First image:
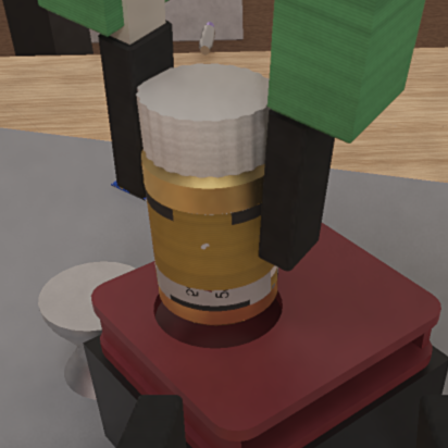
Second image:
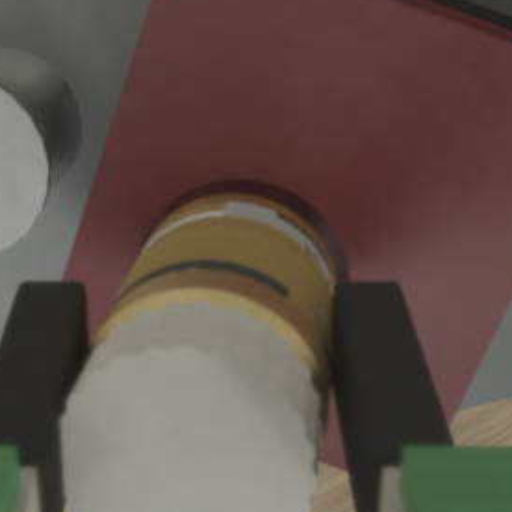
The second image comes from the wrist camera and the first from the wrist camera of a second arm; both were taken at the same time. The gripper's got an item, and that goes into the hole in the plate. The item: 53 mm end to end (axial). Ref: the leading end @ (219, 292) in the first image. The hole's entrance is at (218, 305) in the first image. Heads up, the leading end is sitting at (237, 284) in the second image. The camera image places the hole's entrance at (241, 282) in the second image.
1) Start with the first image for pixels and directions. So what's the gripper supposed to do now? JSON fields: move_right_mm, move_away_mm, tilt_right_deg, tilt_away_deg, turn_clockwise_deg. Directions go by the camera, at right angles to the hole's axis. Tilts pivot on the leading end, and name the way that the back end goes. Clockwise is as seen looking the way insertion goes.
{"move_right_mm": -0.3, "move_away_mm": -0.9, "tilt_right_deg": 0, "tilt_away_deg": 0, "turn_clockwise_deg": 0}
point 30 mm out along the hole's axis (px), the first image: (212, 203)
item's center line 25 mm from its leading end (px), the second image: (216, 356)
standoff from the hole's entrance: 0.3 cm
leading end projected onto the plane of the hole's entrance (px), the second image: (239, 276)
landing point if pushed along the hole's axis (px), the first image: (219, 302)

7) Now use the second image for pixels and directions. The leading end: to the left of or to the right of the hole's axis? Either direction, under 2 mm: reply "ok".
ok
